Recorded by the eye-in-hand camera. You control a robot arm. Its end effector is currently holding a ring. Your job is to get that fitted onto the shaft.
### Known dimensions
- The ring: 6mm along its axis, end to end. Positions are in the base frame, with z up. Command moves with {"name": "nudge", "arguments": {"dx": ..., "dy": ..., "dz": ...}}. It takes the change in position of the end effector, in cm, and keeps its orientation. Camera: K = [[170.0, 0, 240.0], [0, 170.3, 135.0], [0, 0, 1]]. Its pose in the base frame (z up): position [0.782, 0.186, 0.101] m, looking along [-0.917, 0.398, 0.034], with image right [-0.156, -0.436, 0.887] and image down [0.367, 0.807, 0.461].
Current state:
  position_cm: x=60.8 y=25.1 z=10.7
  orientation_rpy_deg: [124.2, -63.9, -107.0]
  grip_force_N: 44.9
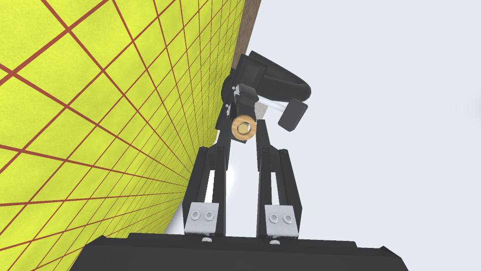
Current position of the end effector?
x=60.8 y=25.1 z=10.7
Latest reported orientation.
[124.2, -63.9, -107.0]
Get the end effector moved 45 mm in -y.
{"name": "nudge", "arguments": {"dx": 0.0, "dy": -4.5, "dz": 0.0}}
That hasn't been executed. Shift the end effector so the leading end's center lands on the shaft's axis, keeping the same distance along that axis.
{"name": "nudge", "arguments": {"dx": 0.0, "dy": 0.4, "dz": 0.2}}
